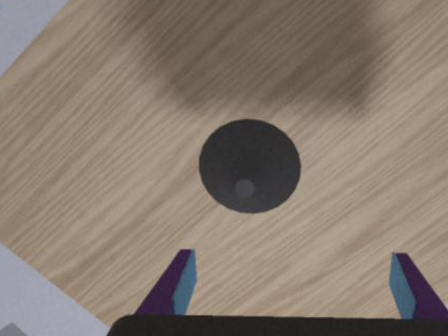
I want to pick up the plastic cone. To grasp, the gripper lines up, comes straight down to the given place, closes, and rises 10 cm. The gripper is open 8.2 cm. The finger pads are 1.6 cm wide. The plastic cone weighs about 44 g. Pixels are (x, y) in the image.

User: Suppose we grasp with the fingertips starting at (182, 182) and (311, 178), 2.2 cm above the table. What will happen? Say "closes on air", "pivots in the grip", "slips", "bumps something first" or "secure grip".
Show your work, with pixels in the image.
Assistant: Way in: clear.
The fingers overlap it by 1.0 cm from their tips.
They meet a corner or a slope.
That's too steep for friction to hold.
Answer: slips
